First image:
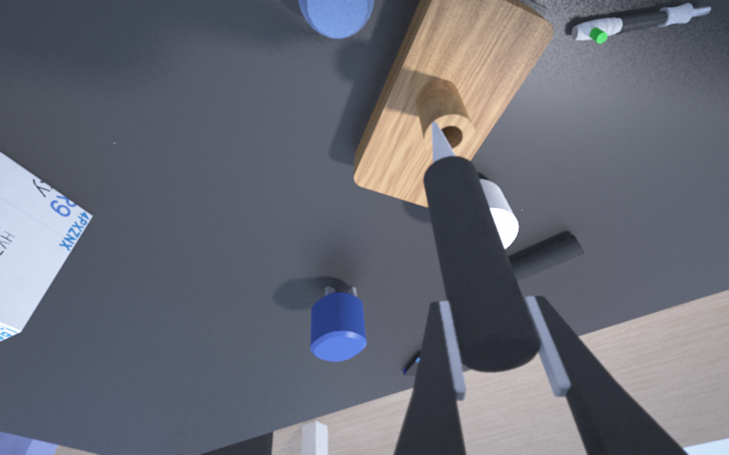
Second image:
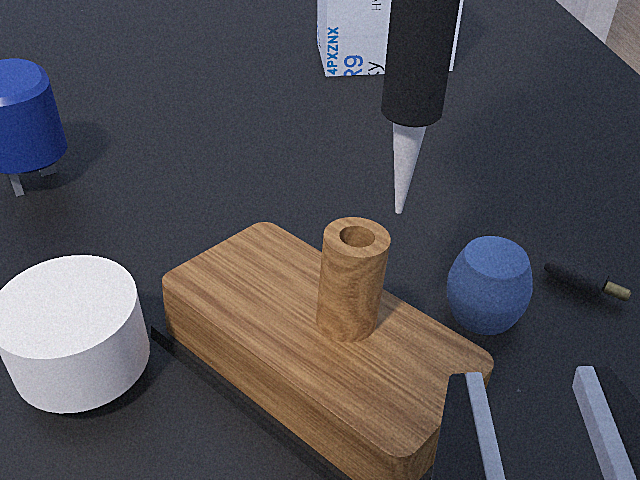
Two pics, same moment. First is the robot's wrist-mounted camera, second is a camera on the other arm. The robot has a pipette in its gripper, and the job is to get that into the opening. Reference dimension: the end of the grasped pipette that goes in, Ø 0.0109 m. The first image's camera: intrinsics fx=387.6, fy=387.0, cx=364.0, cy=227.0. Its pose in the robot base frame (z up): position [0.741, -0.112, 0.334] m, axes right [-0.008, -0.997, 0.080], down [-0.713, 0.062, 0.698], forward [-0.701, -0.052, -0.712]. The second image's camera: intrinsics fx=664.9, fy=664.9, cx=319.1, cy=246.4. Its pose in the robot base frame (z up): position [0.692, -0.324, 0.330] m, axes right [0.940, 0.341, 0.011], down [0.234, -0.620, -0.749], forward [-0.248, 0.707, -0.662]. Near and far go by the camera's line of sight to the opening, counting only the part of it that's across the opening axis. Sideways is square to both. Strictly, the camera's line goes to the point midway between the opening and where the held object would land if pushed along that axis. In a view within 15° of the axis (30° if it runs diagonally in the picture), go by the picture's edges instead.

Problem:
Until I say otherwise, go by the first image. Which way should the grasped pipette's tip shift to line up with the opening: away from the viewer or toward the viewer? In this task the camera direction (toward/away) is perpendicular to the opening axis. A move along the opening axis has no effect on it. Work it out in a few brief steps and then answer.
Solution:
The first image: tip at x=434, y=123, opening at x=449, y=137
The second image: tip at x=398, y=211, opening at x=357, y=236
Let g be the gap along the axis, d the offset away from the first image's camera, and s the offset to the right in the first image
s ≈ -4.4 mm
In the first image it looks -7.4 mm out along the axis: 0.52 g + 0.85 d + 0.02 s = -7.4
In the second image it looks 9.9 mm out along the axis: 0.81 g - 0.09 d - 0.58 s = 9.9
Solving: g = 7.6 mm, d = -13.3 mm
Answer: Away
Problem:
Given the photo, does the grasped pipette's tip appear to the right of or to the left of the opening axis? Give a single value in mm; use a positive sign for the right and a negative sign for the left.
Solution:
-4.4
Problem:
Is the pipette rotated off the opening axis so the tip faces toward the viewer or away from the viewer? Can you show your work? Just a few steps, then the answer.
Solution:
If it were straight, the pipette would be seen about 29° from end-on
It's seen about 31° from end-on
Its tail end leans 31 - 29 = 2° away from the viewer, so its tip points toward the viewer
Answer: Toward
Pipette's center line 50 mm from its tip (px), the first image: x=456, y=203
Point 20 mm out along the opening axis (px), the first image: x=457, y=162
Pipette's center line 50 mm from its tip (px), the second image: x=416, y=67
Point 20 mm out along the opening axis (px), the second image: x=363, y=185
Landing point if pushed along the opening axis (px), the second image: x=395, y=230
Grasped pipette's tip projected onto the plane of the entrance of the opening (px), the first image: x=432, y=115
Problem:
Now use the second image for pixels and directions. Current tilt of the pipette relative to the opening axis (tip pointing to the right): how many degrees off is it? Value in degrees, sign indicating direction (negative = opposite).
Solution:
2
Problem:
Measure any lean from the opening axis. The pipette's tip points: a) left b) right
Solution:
b
